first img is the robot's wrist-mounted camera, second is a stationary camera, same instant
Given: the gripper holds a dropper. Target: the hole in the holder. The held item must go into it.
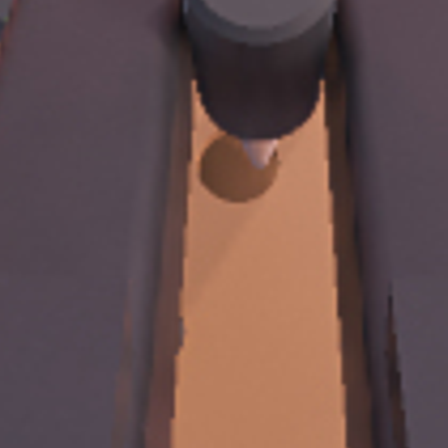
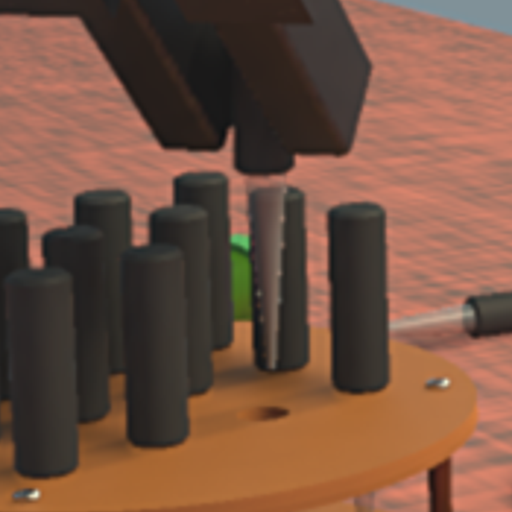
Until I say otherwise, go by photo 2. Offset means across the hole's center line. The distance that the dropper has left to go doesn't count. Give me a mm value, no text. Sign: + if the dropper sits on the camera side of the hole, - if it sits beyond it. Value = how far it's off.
3
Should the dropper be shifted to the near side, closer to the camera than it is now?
No
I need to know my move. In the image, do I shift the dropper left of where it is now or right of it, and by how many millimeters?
Left of it, 2 mm
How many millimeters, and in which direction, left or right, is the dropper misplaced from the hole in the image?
2 mm, right
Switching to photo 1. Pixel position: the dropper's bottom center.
(259, 162)
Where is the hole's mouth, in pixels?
(237, 164)
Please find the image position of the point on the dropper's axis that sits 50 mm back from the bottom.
(259, 57)
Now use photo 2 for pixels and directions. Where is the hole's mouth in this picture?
(263, 413)
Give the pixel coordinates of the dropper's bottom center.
(271, 368)
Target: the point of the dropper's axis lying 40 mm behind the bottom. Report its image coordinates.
(264, 167)
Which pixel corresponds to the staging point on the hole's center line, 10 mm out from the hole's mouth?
(261, 364)
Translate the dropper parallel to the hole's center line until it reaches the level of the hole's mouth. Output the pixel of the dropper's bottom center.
(272, 416)
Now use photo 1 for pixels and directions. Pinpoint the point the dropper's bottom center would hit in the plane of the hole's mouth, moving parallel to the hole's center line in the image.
(259, 177)
